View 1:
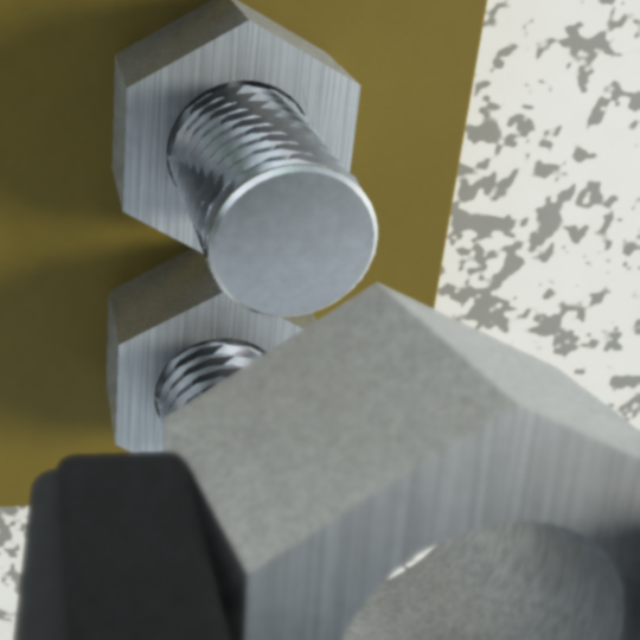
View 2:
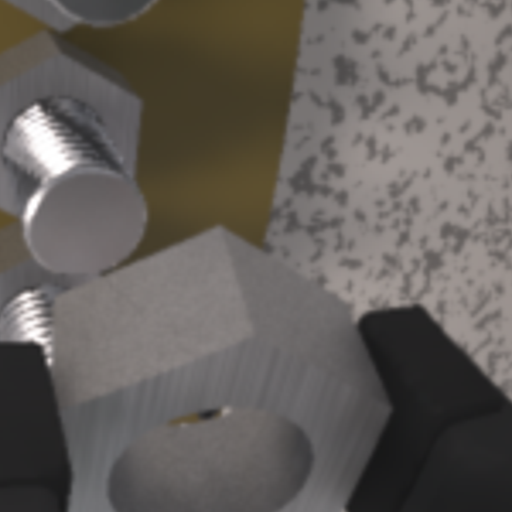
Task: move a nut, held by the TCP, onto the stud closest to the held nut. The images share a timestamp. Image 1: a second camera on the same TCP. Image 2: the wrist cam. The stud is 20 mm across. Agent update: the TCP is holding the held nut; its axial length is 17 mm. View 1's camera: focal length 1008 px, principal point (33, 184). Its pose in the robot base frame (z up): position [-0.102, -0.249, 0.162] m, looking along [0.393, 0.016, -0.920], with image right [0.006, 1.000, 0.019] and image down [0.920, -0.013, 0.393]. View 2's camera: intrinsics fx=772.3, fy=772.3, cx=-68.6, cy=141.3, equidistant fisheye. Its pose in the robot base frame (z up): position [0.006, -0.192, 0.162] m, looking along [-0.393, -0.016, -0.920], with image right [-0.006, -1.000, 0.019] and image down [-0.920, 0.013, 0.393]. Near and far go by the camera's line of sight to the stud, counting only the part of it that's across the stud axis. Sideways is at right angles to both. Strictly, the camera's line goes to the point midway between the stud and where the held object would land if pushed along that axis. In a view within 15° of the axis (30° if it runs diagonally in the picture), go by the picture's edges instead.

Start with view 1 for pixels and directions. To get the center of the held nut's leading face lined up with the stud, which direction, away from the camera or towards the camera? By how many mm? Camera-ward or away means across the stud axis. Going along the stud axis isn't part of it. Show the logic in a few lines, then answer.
View 1: leading end at (355, 490), stud at (293, 245)
View 2: leading end at (190, 363), stud at (87, 225)
Let g be the gap along the axis, d the offset away from view 1's camera, and s the offset to the right in view 1
s ≈ -5.3 mm
In view 1 it looks 19.3 mm out along the axis: 0.51 g + 0.86 d + 0.04 s = 19.3
In view 2 it looks 18.9 mm out along the axis: 0.53 g - 0.85 d + 0.07 s = 18.9
Solving: g = 37.3 mm, d = 0.6 mm
=> Towards, 0.6 mm
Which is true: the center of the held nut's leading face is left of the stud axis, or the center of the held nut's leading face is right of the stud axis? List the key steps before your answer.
Leading end at (355, 490), stud at (293, 245)
Gap along the axis ≈ 37.4 mm
Pushed straight on, it lands at (252, 269)
Its miss has a component of 48.0 px left
Scale that way ≈ 8.97 px/mm
Offset = 48.0 / 8.97 = 5.4 mm
=> Left
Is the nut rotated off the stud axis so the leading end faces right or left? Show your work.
Leading end at (355, 490)
10 mm back along its center line: (422, 577)
If it were straight, that would be at (400, 585)
The difference has a component of 23.3 px right
At about 14.39 px/mm, that's 23.3 / 14.39 = 1.6 mm
Its tail end leans asin(1.6 / 10) = 9° that way, so its leading end points left
=> Left
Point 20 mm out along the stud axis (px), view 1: (348, 340)
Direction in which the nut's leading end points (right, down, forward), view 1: [-0.17, -0.33, 0.93]
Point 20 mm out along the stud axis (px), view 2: (116, 299)
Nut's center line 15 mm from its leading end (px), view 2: (208, 464)
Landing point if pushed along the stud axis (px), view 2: (117, 207)
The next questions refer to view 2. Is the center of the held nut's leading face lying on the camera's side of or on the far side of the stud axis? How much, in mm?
Camera's side, 0.7 mm
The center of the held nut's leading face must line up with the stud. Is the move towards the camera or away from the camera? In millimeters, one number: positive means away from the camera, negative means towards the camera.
0.7
